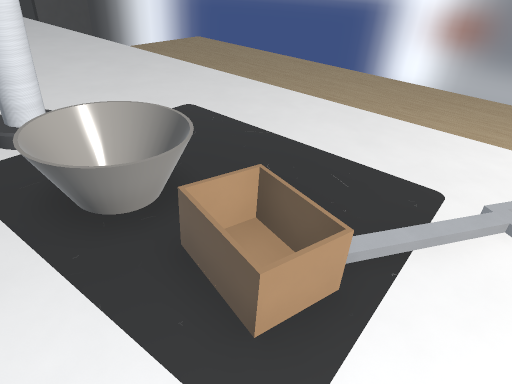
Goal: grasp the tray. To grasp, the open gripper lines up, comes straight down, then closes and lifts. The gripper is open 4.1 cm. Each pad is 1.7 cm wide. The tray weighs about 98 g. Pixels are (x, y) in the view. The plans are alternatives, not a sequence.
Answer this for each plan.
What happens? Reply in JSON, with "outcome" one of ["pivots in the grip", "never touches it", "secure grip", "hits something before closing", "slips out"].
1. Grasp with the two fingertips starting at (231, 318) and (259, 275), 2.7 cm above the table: {"outcome": "secure grip"}
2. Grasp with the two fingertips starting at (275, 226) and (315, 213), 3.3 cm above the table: {"outcome": "secure grip"}
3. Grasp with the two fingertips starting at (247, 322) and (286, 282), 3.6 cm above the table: {"outcome": "hits something before closing"}
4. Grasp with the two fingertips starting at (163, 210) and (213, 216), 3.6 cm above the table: {"outcome": "secure grip"}
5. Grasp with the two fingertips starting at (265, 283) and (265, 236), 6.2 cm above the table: {"outcome": "never touches it"}
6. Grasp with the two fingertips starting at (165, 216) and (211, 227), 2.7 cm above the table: {"outcome": "hits something before closing"}
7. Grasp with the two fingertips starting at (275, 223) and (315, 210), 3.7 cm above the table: {"outcome": "secure grip"}
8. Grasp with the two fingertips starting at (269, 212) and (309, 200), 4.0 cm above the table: {"outcome": "secure grip"}
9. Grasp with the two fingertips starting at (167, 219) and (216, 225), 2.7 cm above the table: {"outcome": "secure grip"}
